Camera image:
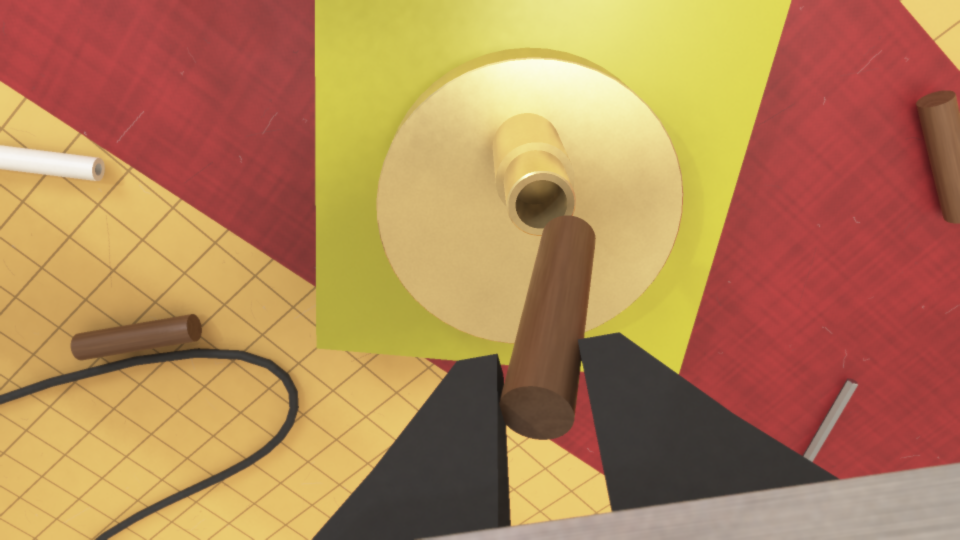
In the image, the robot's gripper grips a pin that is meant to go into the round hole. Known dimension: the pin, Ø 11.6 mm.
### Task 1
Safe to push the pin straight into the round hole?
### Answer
Not yet. Swing the pin's rear end 15° right and 4° toward the camera, pivoting on its tip. Move the pin 3.6 mm left and 4.7 mm toward the camera. Then guide it straight in.
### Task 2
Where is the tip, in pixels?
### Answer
x=568, y=238
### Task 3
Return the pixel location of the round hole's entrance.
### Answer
x=541, y=204
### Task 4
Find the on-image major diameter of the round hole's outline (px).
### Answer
52 px
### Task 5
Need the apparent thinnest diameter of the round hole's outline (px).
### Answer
48 px
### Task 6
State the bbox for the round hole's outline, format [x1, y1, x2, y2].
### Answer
[515, 180, 567, 228]
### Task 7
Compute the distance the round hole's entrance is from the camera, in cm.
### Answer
14.7 cm
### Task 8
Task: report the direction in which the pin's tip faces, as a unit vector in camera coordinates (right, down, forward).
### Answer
[0.21, -0.55, 0.81]
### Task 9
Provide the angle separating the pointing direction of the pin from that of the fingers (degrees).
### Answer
12°
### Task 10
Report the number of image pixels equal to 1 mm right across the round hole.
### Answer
4.4
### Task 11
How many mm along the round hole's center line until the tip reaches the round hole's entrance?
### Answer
11.6 mm
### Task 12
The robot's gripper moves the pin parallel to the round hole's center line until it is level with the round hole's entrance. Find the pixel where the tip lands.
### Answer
x=561, y=218
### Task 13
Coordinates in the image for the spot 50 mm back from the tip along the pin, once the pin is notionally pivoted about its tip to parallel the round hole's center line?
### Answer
x=614, y=380
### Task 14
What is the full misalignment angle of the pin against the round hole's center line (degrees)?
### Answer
15°
